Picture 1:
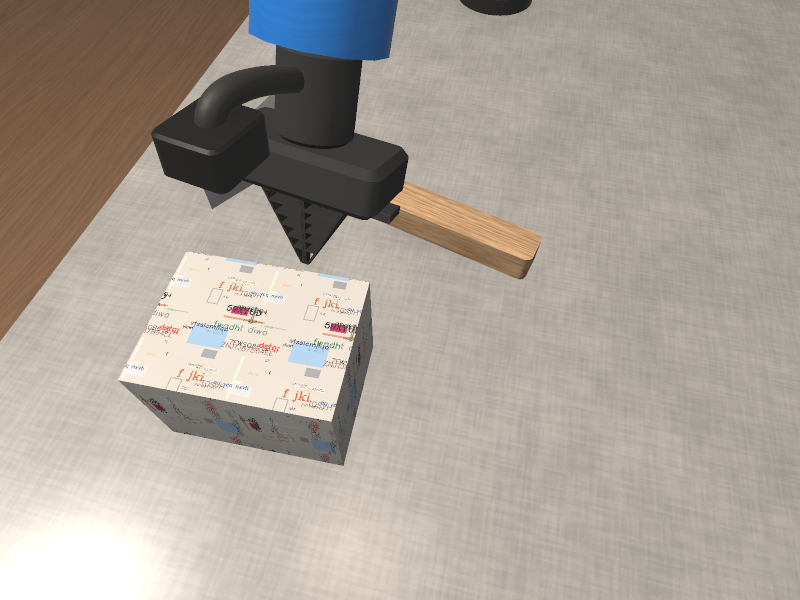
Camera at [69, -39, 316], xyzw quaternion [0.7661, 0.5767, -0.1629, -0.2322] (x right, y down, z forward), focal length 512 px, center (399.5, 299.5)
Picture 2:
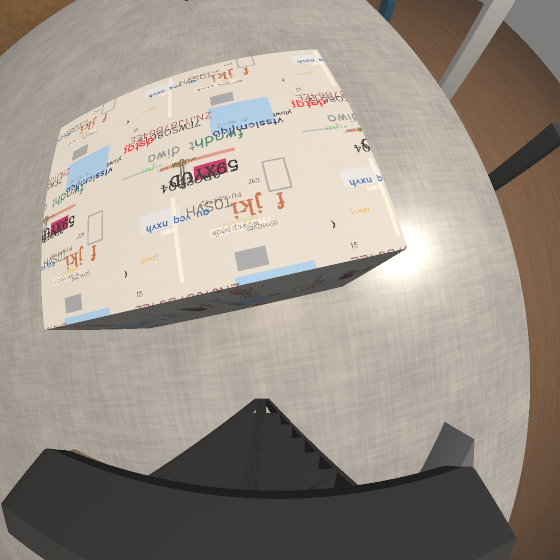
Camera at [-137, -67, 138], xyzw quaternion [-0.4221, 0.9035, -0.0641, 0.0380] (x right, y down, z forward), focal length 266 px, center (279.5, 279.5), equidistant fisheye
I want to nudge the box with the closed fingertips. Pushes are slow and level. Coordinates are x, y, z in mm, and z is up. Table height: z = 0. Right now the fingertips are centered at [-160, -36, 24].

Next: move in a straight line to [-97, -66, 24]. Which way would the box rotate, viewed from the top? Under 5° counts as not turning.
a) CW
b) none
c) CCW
b

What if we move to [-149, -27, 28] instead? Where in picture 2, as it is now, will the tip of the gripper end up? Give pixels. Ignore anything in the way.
[229, 398]

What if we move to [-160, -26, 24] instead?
[245, 414]
